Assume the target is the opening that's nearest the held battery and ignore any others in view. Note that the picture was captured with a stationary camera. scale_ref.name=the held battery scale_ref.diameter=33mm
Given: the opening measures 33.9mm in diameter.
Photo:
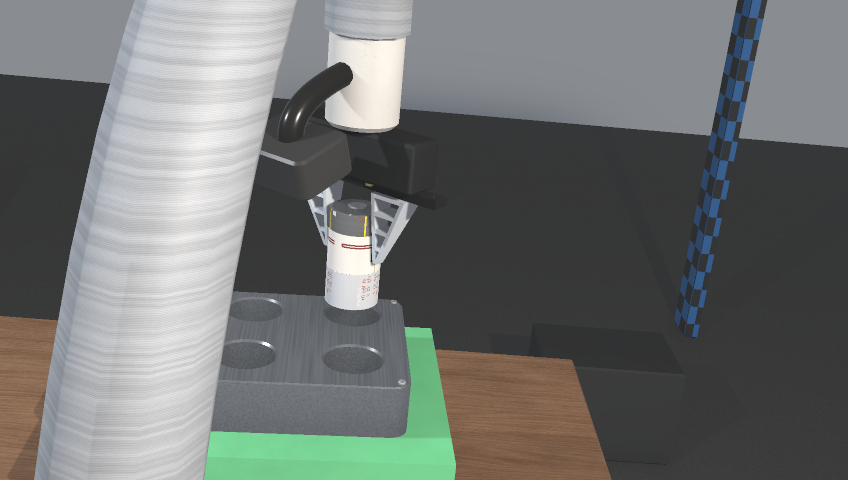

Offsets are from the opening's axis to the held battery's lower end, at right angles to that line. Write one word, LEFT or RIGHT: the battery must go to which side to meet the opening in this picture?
RIGHT
